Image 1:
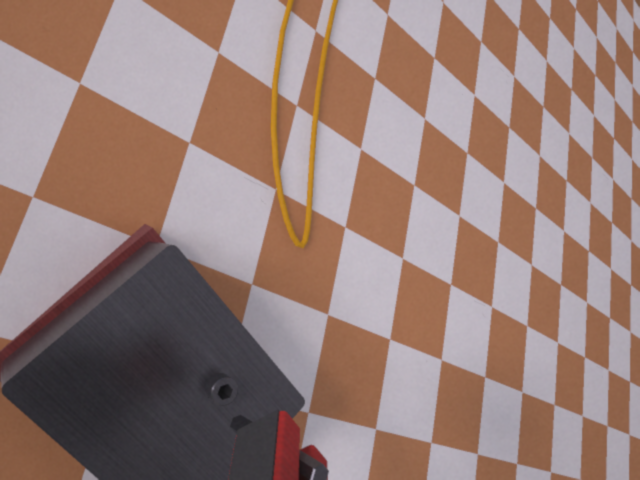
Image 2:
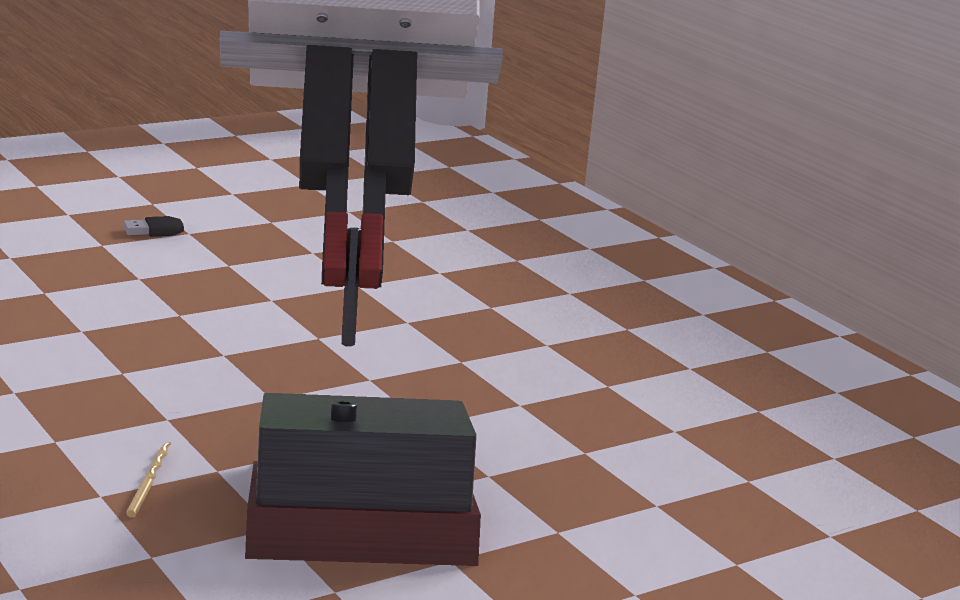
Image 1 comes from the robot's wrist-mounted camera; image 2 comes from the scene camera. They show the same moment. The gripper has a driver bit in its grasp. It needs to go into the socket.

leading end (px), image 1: [237, 423]
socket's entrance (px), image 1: [225, 391]
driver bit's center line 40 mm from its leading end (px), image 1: [305, 466]
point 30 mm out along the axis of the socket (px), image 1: [260, 419]
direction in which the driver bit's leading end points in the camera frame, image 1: [-0.55, 0.01, 0.83]
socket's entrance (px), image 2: [344, 403]
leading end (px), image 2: [348, 345]
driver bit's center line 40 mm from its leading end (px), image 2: [353, 245]
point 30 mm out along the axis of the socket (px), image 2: [348, 327]
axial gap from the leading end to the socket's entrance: 22.2 mm
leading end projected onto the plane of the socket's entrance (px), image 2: [345, 400]
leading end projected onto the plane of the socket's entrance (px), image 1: [213, 402]

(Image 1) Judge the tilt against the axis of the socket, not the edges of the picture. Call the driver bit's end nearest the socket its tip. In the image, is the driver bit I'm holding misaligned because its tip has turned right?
No

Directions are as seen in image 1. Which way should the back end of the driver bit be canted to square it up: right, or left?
It should be canted left.

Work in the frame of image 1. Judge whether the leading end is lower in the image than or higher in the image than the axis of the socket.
lower

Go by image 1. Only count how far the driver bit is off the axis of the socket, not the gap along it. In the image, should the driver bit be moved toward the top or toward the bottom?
Top

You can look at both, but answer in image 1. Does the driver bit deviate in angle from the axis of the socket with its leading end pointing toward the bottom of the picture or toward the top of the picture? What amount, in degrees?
down, 3 deg

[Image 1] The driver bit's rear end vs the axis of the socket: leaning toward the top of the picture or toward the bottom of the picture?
up
